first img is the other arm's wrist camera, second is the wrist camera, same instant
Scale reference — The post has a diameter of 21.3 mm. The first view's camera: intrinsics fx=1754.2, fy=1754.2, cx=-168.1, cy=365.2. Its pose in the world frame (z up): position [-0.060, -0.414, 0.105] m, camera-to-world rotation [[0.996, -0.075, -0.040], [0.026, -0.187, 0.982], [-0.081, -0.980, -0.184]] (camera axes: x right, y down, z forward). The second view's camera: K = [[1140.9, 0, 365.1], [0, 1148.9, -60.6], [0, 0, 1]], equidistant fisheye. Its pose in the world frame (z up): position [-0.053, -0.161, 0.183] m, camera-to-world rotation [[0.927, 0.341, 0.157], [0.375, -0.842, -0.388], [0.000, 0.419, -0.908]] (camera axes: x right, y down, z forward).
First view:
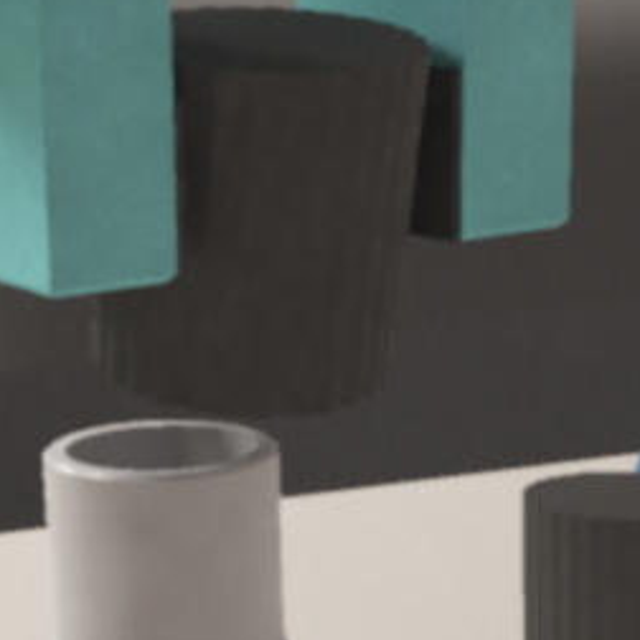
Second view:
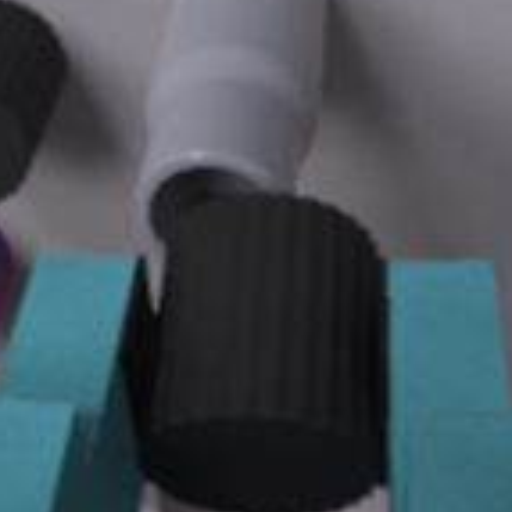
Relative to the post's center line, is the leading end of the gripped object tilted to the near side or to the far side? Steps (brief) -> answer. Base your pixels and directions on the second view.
Leading end at (273,259)
20 mm back along its center line: (263,396)
If it were straight, that would be at (261,373)
The difference has a component of 25.7 px to the far side
At about 5.87 px/mm, that's 25.7 / 5.87 = 4.4 mm
Its back end leans asin(4.4 / 20) = 13° that way, so its leading end points to the near side
So: near side
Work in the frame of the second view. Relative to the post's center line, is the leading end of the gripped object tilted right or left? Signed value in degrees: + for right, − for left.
-2
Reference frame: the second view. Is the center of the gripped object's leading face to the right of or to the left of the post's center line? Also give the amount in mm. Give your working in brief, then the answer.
Leading end at (273,259), post at (213,219)
Gap along the axis ≈ 7.2 mm
Pushed straight on, it lands at (276,223)
Its miss has a component of 63.5 px right
Scale that way ≈ 7.63 px/mm
Offset = 63.5 / 7.63 = 8.3 mm
So: right, 8.3 mm
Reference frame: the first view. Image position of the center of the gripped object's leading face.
(237,358)
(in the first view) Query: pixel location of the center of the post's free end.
(159,446)
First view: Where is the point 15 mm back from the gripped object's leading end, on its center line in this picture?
(251,203)
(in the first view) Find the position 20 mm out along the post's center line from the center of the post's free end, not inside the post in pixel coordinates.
(148,231)
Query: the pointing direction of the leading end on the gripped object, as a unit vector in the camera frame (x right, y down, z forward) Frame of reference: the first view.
[0.01, 0.92, 0.39]
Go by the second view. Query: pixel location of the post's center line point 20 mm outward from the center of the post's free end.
(195,324)
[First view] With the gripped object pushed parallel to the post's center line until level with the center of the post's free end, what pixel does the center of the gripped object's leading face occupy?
(240,433)
